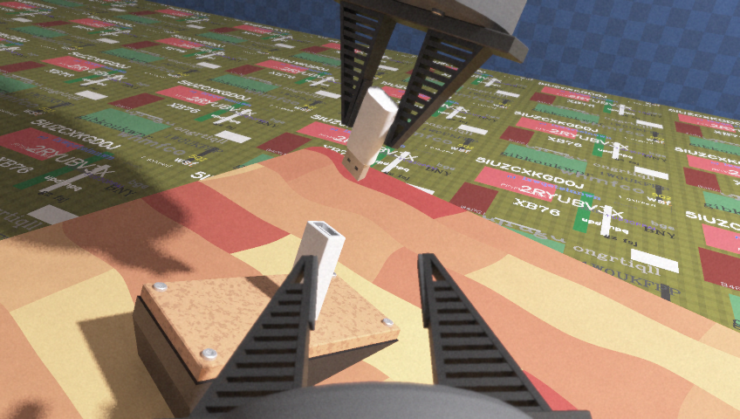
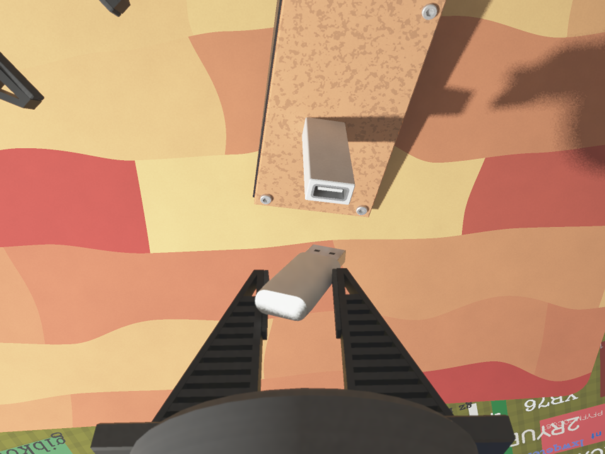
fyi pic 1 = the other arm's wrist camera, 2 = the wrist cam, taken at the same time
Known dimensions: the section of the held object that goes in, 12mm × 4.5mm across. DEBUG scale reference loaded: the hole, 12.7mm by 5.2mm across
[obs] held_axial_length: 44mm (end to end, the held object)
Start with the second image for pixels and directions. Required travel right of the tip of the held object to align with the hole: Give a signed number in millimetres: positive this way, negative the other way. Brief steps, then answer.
Leading end at (328, 253), hole at (329, 192)
Gap along the axis ≈ 30.6 mm
Pushed straight in, it lands at (323, 196)
Its miss has a component of 6.5 px left
Scale that way ≈ 2.57 px/mm
Offset = 6.5 / 2.57 = 2.5 mm
Final answer: 2.5

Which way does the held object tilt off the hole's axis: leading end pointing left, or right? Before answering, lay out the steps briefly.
Leading end at (328, 253)
30 mm back along its center line: (298, 285)
If it were straight, that would be at (335, 325)
The difference has a component of 31.7 px left
At about 3.38 px/mm, that's 31.7 / 3.38 = 9.4 mm
Its tail end leans asin(9.4 / 30) = 18° that way, so its leading end points right
Final answer: right

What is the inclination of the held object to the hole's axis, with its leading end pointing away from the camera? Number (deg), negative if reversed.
29

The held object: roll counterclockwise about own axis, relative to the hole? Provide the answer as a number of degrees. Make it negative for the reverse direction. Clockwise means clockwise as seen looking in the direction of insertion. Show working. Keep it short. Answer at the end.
Across its leading end, its midline runs from (312, 249) to (345, 256)
Matched to the hole, that would run from (313, 247) to (345, 259)
So it's rolled about 10° counterclockwise
Final answer: 10
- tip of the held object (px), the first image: (352, 170)
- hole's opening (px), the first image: (326, 229)
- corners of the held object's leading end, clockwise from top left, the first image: (341, 163), (348, 159), (364, 178), (357, 181)
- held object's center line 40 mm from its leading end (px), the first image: (380, 106)
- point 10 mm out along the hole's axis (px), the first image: (332, 209)
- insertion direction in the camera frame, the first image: [-0.32, 0.90, 0.28]
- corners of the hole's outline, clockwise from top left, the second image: (315, 185), (347, 189), (344, 199), (312, 195)
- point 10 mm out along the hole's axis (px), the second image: (331, 209)
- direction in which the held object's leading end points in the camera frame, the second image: [0.34, -0.27, 0.90]
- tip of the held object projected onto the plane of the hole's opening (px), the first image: (332, 231)
